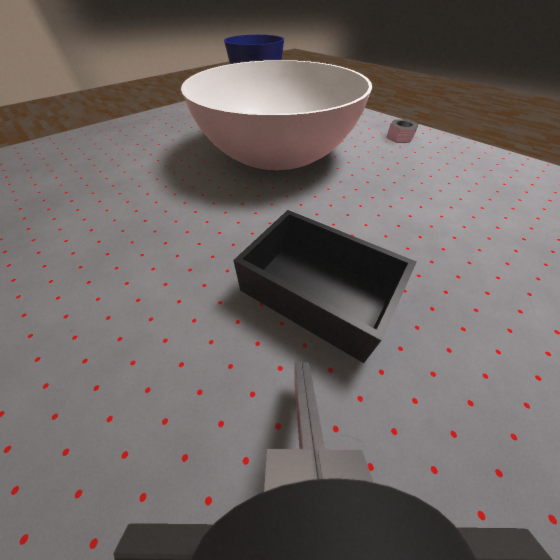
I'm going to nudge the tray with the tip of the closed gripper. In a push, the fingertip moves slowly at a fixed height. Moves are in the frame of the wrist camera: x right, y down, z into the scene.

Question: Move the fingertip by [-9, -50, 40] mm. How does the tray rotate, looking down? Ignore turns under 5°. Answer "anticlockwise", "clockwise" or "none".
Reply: clockwise

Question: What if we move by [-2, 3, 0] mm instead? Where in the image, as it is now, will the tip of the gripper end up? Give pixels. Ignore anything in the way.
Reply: [297, 377]

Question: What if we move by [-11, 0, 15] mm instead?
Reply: [281, 362]

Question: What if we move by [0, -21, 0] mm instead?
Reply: [301, 331]

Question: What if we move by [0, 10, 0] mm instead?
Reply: [301, 392]
